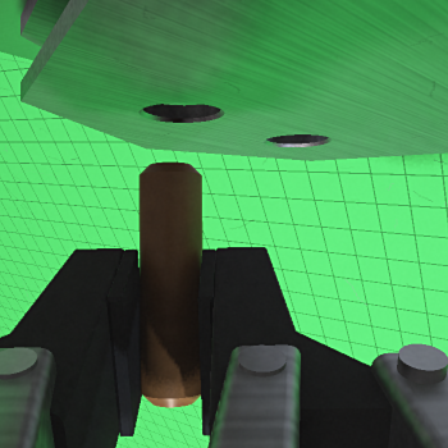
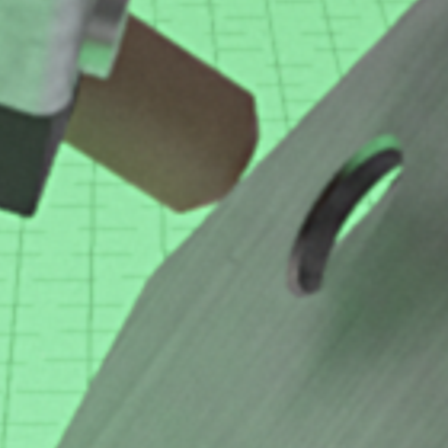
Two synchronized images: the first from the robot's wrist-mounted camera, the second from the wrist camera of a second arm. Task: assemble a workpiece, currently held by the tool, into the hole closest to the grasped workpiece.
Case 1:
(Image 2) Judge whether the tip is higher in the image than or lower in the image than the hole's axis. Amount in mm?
lower, 1.2 mm
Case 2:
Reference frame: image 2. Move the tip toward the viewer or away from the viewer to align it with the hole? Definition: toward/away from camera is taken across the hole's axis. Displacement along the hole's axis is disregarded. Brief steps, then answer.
Image 2: tip at (232,164), hole at (343,216)
Image 1: tip at (170,165), hole at (182,113)
Let g be the gap along the axis, d the offset away from image 2's camera, and s the offset downward in image 2
s ≈ 1.2 mm
In image 2 it looks 8.0 mm out along the axis: 0.93 g + 0.36 d = 8.0
In image 1 it looks -1.8 mm across the axis (right is positive): -0.59 d + 0.81 s = -1.8
Solving: g = 6.8 mm, d = 4.7 mm
=> toward
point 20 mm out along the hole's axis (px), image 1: (183,252)
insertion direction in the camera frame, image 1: [-0.01, -1.00, 0.03]
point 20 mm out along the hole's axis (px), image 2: (94,53)
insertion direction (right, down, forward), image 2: [0.80, 0.48, 0.36]
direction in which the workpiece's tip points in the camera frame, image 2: [0.80, 0.47, 0.36]
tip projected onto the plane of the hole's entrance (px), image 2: (312,217)
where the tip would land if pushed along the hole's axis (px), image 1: (170,120)
